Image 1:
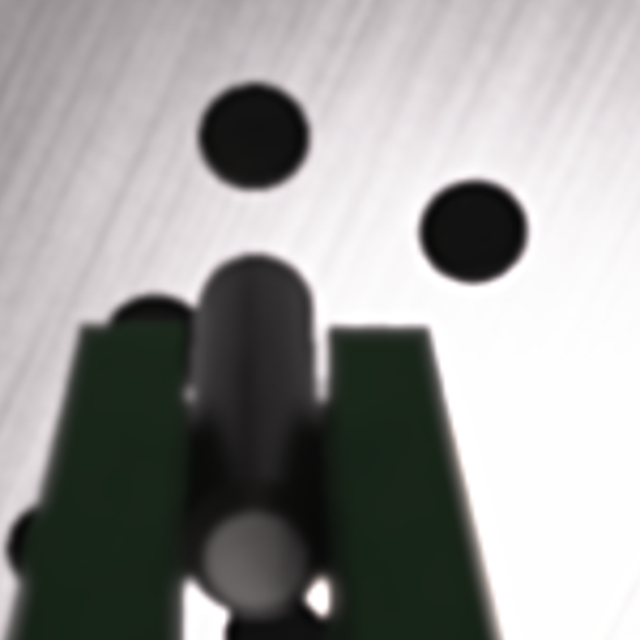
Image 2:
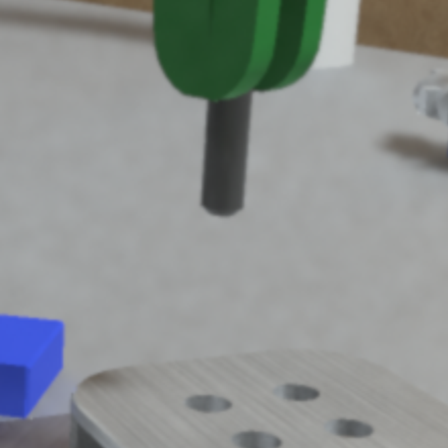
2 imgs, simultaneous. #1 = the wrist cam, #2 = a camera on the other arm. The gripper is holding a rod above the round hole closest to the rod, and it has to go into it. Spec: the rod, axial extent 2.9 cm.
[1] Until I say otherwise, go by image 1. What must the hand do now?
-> It's lined up and straight, so guide it straight in.
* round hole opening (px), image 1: (254, 137)
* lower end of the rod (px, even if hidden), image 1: (256, 301)
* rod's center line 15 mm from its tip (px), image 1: (256, 418)
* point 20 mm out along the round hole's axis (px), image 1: (254, 245)
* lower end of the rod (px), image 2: (221, 213)
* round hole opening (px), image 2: (207, 403)
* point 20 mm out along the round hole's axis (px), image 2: (216, 272)
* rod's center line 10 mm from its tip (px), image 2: (226, 141)
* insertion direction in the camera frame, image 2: [-0.03, 0.92, 0.39]
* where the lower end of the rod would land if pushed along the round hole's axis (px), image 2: (208, 403)
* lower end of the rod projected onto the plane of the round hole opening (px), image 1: (256, 137)
